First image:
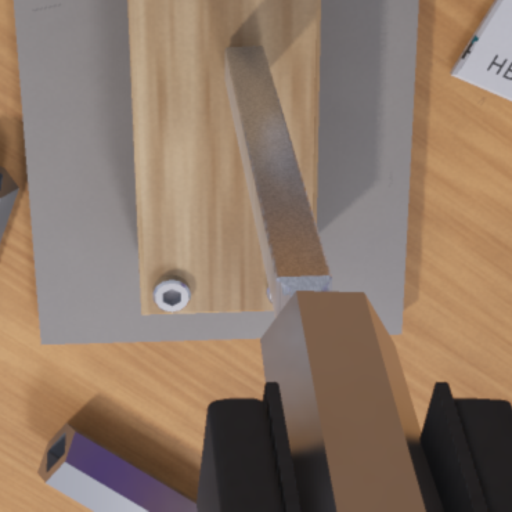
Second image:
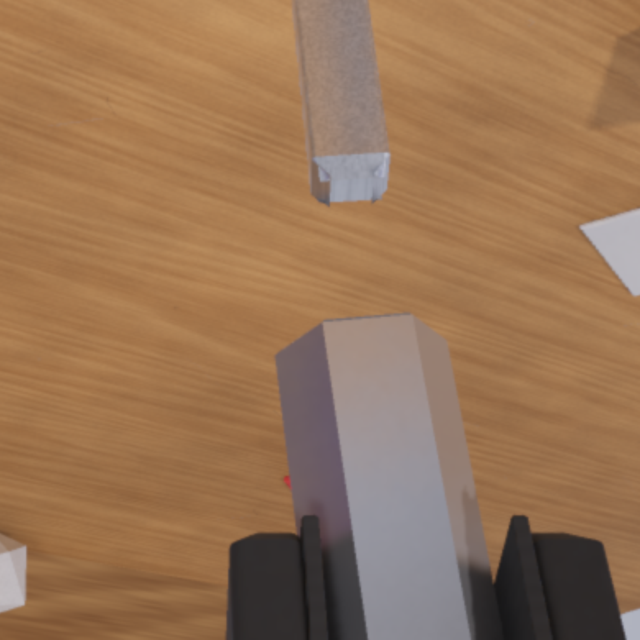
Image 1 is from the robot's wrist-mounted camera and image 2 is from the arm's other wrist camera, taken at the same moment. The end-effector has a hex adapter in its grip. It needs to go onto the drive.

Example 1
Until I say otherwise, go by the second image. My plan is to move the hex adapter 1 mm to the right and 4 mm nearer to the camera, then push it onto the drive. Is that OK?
Not yet. Swing the hex adapter's rear end 2° to the left and 3° nearer to the camera, pivoting on its leading end. Turn it 28° clockwise, as seen from its rear end. Then make that move, and slide it straight on.
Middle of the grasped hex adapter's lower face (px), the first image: (326, 339)
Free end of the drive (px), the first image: (305, 307)
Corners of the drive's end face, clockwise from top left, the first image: (282, 288), (329, 287), (328, 325), (282, 326)
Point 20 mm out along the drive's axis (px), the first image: (336, 427)
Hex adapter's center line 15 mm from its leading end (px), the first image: (346, 433)
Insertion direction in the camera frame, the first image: [0.04, -0.38, 0.93]
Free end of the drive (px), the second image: (351, 190)
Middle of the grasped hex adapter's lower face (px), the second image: (360, 344)
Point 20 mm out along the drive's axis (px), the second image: (379, 425)
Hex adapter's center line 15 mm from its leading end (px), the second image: (390, 536)
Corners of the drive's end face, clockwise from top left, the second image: (320, 175), (384, 171), (381, 204), (319, 208)
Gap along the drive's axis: 12 mm
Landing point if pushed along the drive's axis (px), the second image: (345, 216)
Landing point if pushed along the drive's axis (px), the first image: (309, 275)
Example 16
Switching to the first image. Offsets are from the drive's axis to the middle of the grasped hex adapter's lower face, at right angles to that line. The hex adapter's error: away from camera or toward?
Toward the camera.
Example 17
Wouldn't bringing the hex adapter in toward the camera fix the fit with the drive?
No
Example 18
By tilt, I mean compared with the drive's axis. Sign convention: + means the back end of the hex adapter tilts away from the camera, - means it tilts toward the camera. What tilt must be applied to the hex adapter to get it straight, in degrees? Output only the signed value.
+4
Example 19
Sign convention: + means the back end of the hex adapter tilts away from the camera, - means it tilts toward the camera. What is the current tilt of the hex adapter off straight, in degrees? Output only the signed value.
-4
